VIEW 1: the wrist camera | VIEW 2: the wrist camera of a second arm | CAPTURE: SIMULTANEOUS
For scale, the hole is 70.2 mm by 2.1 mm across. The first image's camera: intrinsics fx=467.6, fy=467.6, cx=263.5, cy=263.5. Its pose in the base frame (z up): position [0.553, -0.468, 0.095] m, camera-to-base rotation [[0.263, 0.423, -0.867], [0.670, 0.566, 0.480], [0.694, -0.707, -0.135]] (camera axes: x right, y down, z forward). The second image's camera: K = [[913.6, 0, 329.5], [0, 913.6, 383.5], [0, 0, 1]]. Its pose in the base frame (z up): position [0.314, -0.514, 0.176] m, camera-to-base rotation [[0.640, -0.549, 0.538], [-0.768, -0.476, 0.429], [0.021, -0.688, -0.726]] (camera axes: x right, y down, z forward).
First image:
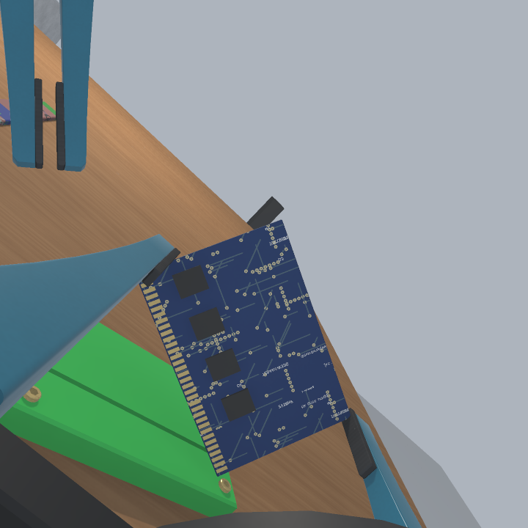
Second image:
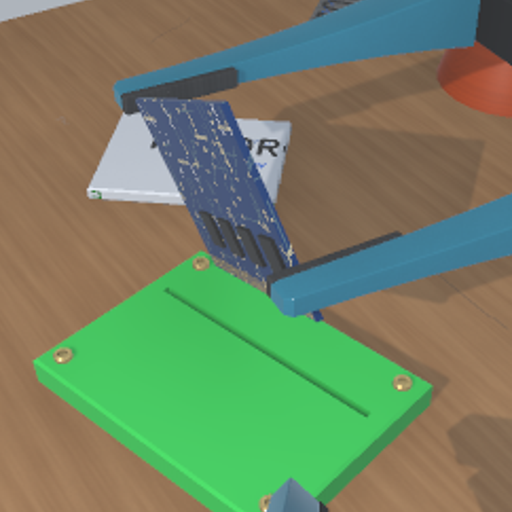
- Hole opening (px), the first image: (137, 414)
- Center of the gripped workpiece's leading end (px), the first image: (177, 378)
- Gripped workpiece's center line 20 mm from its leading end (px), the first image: (237, 353)
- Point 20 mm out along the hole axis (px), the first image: (179, 372)
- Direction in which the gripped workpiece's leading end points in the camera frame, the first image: [-0.92, 0.36, -0.14]
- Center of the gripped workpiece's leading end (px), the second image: (262, 289)
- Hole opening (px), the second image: (260, 347)
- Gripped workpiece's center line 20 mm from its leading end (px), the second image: (227, 214)
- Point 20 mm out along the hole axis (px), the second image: (258, 287)
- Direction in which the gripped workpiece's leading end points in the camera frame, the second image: [0.37, 0.82, 0.44]
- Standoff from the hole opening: 18.6 mm
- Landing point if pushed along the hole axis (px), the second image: (264, 344)
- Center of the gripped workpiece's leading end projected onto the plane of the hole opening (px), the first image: (137, 418)

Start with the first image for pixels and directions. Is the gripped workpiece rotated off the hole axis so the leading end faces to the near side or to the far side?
Near side

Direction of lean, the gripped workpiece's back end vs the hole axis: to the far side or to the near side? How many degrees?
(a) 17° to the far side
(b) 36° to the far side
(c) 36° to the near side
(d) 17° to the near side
a

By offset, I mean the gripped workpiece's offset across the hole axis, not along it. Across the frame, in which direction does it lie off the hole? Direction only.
right

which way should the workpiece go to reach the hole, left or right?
left

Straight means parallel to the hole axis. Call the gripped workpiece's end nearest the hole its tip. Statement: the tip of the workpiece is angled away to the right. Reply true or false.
false

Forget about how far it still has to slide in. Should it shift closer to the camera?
No

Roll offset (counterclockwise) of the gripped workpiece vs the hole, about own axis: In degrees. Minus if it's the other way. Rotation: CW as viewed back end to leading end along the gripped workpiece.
-20

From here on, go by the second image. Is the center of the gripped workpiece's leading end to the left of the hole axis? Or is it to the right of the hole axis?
Right

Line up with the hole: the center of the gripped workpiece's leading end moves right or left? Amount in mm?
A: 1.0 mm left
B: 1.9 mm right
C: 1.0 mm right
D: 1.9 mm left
A
